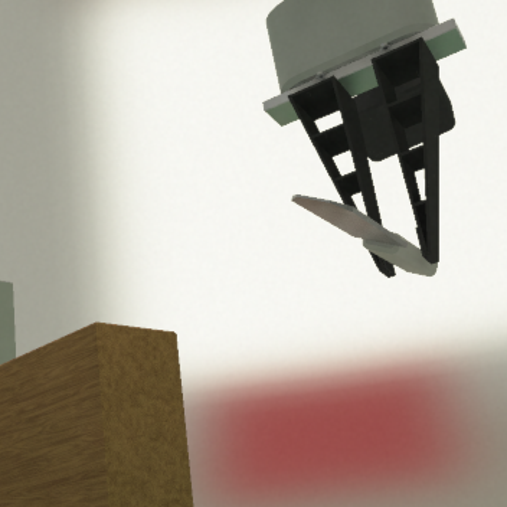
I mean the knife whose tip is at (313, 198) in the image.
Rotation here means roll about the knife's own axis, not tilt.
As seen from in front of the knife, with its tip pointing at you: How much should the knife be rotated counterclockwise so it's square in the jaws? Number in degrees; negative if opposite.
30
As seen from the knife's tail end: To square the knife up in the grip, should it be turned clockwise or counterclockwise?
Clockwise
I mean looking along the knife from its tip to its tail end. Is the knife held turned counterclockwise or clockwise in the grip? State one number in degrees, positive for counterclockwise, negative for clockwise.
-30
